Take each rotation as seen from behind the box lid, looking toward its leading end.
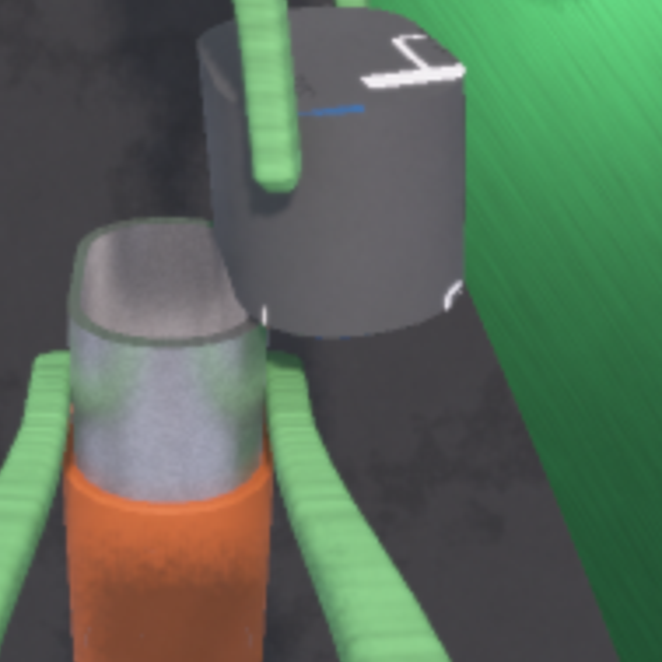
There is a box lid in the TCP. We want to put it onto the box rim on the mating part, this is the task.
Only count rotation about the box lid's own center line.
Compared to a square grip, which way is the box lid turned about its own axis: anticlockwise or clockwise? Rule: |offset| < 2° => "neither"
anticlockwise
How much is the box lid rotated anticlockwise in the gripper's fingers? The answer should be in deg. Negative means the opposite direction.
25
